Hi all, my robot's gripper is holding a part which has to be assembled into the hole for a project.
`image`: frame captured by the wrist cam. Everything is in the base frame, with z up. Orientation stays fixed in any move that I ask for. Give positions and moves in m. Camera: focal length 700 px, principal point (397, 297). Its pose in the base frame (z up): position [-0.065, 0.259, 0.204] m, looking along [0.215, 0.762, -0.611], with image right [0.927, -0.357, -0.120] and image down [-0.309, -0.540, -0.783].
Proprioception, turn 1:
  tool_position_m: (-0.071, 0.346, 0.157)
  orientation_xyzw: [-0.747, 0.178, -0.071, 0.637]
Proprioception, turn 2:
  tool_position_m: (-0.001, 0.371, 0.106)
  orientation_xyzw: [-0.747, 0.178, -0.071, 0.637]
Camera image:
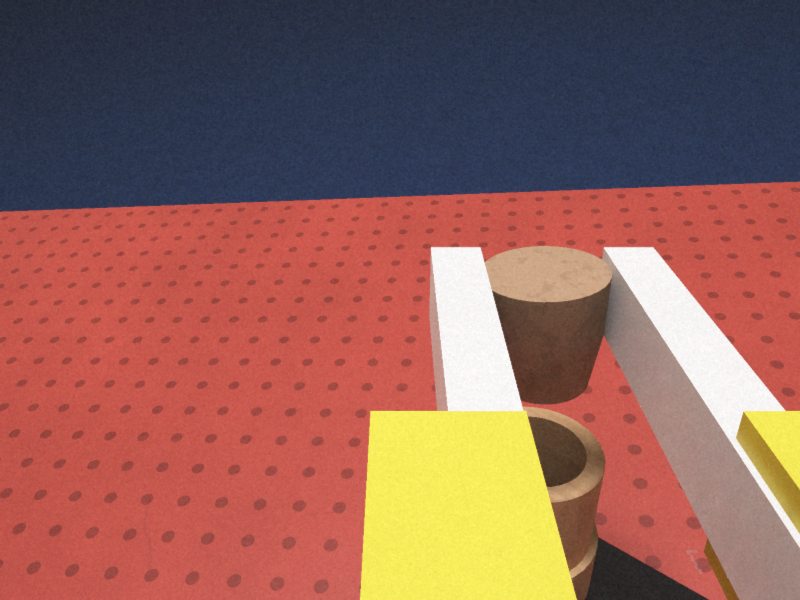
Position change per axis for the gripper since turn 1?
(0.070, 0.025, -0.051)
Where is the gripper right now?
(-0.001, 0.371, 0.106)
